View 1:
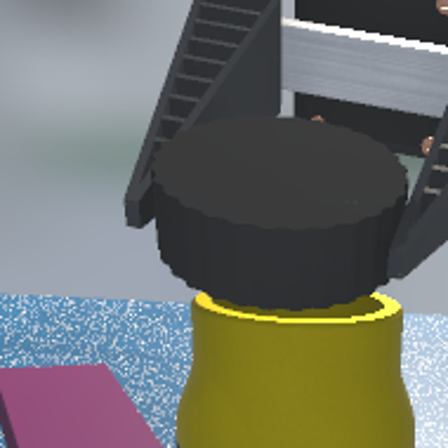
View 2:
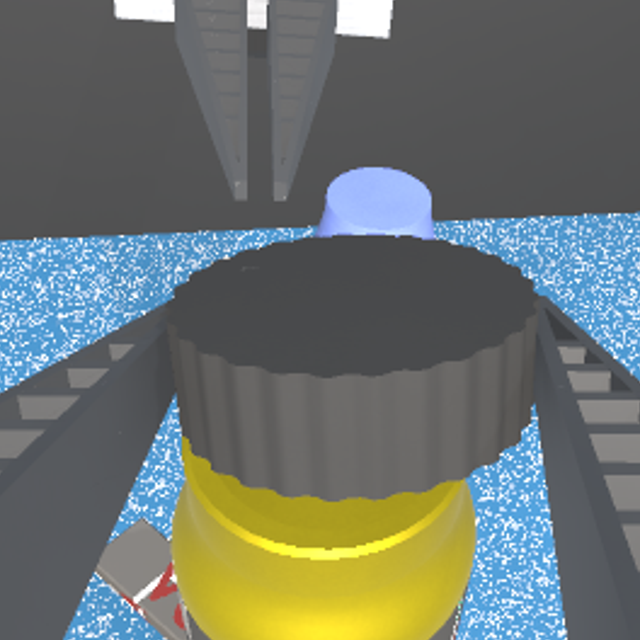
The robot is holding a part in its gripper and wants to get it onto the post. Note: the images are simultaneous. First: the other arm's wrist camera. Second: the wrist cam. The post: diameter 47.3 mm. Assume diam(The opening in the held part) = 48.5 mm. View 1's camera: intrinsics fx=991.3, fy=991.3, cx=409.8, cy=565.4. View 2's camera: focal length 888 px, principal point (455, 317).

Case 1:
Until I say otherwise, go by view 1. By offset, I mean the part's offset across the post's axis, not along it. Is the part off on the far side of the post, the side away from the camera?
Yes
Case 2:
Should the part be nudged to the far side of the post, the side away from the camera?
No
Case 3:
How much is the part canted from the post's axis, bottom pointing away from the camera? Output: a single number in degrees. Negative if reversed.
20
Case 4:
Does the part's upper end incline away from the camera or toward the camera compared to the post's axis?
Toward
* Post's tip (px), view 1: (298, 301)
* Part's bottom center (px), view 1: (281, 245)
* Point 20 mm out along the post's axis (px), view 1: (299, 206)
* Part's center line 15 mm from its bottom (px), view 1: (282, 180)
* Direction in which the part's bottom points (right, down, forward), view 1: [-0.10, 0.70, 0.71]
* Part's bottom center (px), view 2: (360, 398)
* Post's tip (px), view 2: (330, 428)
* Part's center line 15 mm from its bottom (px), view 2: (356, 309)
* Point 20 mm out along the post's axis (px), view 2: (332, 343)
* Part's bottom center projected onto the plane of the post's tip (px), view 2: (357, 443)
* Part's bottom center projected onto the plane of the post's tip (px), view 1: (281, 297)
